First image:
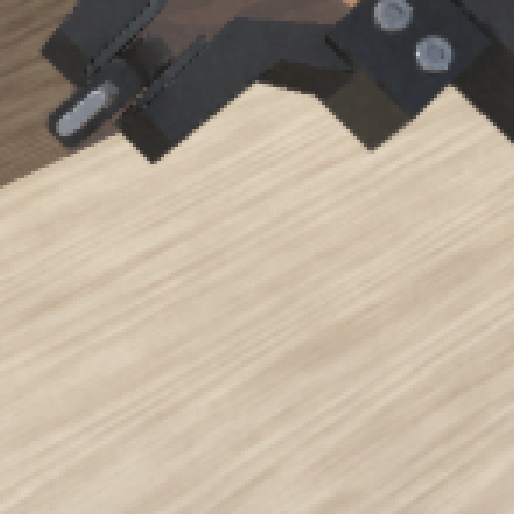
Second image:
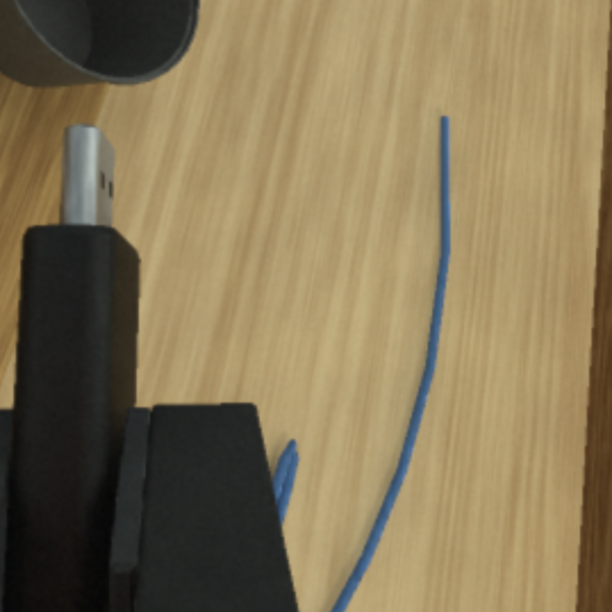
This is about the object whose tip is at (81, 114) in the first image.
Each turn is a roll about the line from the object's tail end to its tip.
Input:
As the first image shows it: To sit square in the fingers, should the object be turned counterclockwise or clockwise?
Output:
counterclockwise

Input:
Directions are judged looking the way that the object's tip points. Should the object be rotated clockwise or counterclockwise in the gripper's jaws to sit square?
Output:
clockwise
